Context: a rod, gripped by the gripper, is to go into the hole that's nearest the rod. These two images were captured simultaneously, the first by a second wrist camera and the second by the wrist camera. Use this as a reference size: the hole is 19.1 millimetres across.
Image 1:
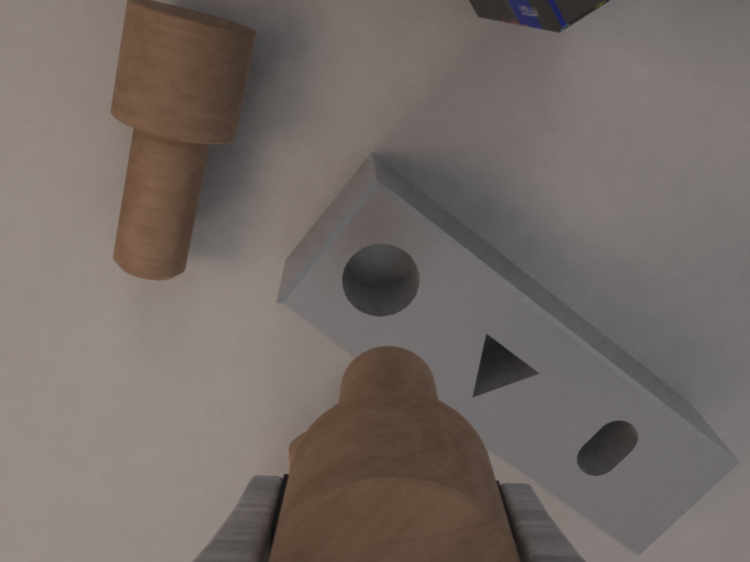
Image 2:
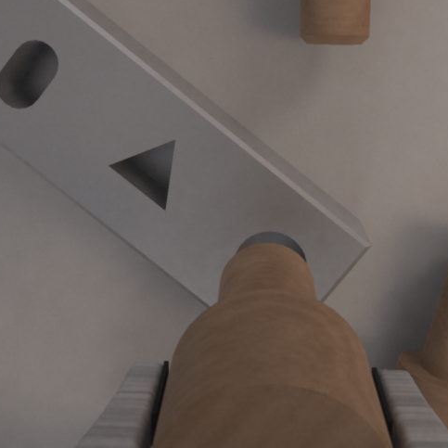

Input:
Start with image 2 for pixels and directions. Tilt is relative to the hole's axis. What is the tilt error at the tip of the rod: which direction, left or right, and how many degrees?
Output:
Left, 2°
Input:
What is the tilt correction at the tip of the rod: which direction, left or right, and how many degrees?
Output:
Right, 2°
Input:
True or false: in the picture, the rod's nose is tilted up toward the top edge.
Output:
True
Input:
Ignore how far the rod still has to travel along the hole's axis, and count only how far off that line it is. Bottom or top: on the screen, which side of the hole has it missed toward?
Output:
top
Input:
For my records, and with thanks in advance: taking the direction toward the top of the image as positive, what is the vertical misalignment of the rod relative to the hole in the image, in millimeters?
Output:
+7.5 mm
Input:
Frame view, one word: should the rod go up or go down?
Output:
down
